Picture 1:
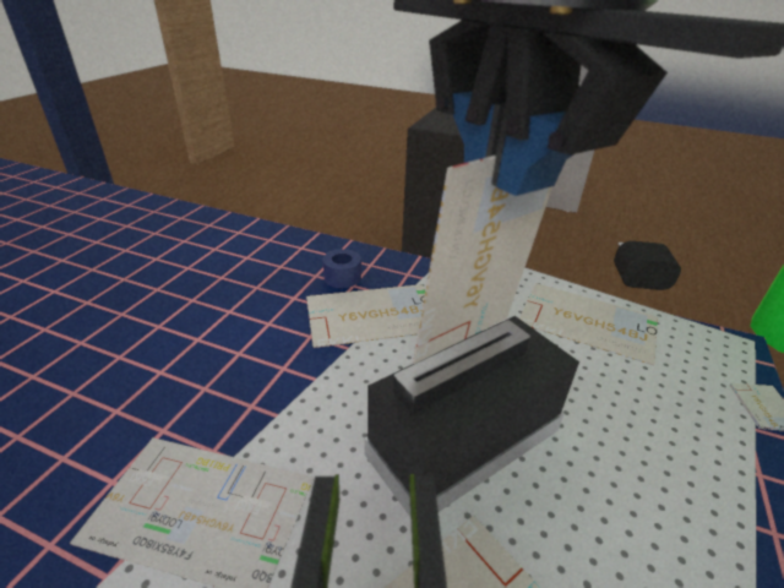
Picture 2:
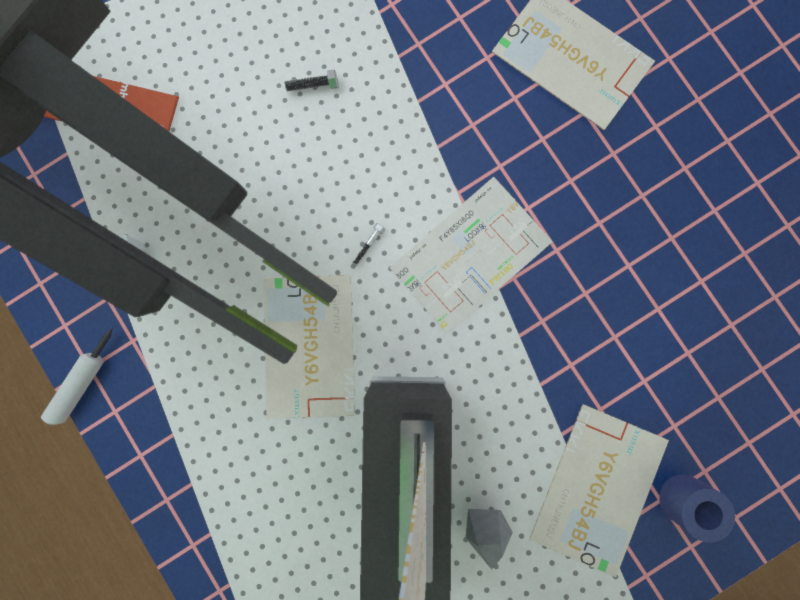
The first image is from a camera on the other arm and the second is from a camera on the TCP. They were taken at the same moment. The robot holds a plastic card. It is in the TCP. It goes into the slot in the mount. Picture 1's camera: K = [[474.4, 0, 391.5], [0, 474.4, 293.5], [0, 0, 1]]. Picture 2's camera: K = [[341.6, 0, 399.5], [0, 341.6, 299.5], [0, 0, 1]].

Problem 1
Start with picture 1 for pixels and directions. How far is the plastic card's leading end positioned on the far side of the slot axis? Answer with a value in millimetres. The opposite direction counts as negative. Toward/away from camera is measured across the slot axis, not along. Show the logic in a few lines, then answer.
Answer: Picture 1: leading end at x=462, y=339, slot at x=465, y=354
Picture 2: leading end at x=424, y=509, slot at x=416, y=500
Let g be the gap along the axis, d the offset away from picture 1's camera, and s the offset to the right in picture 1
s ≈ -2.3 mm
In picture 1 it looks 6.3 mm out along the axis: 0.74 g + 0.67 d + 0.01 s = 6.3
In picture 2 it looks 3.2 mm across the axis (right is positive): 0.62 d - 0.78 s = 3.2
Solving: g = 6.5 mm, d = 2.3 mm
Final answer: 2.3
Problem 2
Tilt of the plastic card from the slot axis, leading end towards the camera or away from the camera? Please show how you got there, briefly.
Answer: If it were straight, the plastic card would be seen about 50° from end-on
It's seen about 46° from end-on
Its back end leans 50 - 46 = 4° towards the camera, so its leading end points away from the camera
Final answer: away
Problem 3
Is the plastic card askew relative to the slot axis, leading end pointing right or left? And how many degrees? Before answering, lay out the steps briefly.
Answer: Leading end at x=462, y=339
50 mm back along its center line: x=488, y=244
If it were straight, that would be at x=478, y=237
The difference has a component of 10.6 px right
At about 2.75 px/mm, that's 10.6 / 2.75 = 3.9 mm
Its back end leans asin(3.9 / 50) = 4° that way, so its leading end points left
Final answer: 4 deg left
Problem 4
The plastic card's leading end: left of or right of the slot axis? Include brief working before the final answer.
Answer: Leading end at x=462, y=339, slot at x=465, y=354
Gap along the axis ≈ 6.5 mm
Pushed straight in, it lands at x=461, y=350
Its miss has a component of 5.4 px left
Scale that way ≈ 2.3 px/mm
Offset = 5.4 / 2.3 = 2.3 mm
Final answer: left
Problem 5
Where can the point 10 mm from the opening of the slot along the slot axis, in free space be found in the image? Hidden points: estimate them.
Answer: x=468, y=337
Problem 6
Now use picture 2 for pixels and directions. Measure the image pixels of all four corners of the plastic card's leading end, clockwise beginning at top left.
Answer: x=423, y=445, x=425, y=445, x=426, y=574, x=423, y=574
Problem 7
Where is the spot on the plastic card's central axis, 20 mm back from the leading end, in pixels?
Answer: x=421, y=541
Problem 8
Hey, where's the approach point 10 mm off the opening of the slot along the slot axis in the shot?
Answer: x=417, y=514
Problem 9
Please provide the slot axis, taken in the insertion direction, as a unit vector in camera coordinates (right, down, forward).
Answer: [0.02, 0.04, 1.00]
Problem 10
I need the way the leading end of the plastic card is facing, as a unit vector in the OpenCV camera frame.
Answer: [0.13, 0.05, 0.99]
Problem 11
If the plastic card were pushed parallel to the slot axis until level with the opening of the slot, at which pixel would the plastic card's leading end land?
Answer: x=423, y=500
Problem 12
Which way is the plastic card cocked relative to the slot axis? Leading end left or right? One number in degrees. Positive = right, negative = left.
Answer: 6
